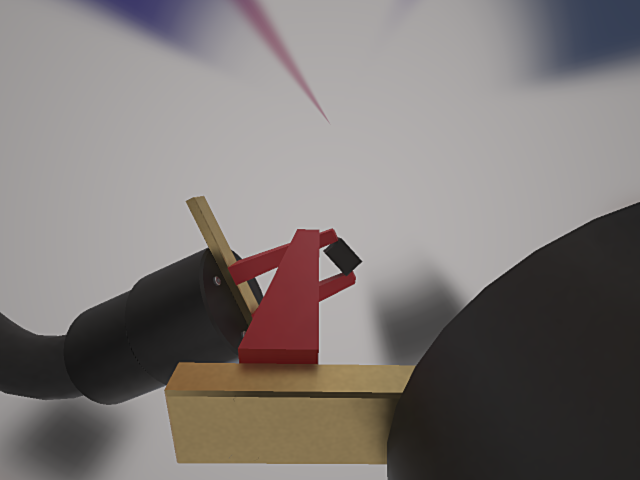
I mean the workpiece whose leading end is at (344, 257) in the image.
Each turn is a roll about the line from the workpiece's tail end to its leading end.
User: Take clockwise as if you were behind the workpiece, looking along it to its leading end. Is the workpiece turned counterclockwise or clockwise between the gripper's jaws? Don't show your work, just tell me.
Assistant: Clockwise
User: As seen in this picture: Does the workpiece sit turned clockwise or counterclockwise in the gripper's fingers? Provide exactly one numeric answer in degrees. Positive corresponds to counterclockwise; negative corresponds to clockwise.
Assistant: 18
